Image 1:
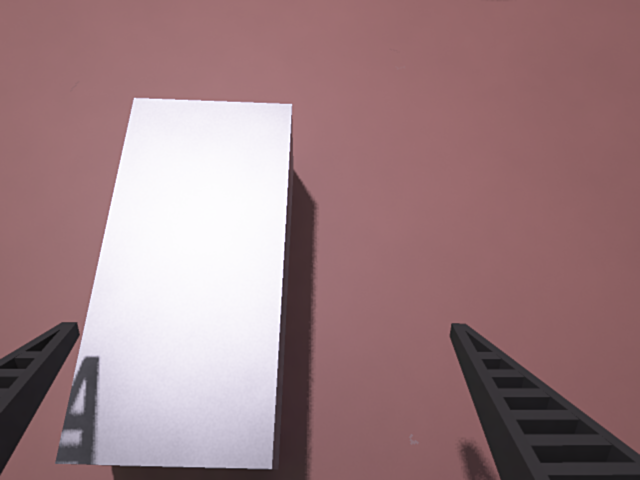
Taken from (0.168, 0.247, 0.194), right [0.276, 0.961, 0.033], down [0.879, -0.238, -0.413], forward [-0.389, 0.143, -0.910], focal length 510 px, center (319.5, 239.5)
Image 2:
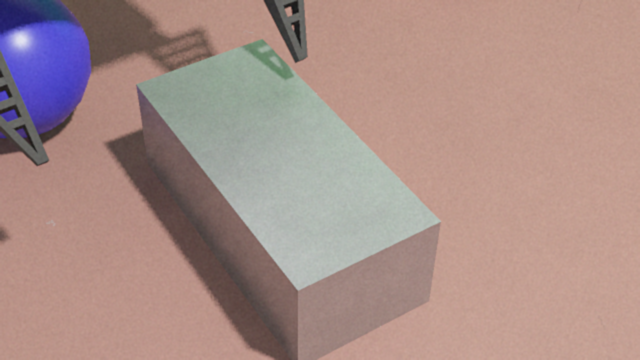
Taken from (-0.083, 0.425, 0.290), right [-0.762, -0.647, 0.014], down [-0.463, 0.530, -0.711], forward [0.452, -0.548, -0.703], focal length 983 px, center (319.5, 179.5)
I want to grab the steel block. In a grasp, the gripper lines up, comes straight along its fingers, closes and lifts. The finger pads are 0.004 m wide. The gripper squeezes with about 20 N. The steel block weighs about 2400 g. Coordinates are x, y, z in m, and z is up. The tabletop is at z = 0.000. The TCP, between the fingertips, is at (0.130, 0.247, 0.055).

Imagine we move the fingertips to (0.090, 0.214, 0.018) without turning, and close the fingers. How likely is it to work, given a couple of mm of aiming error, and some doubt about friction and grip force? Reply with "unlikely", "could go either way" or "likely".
could go either way

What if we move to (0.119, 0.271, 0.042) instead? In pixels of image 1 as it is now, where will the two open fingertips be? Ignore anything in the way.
(173, 283) and (496, 285)
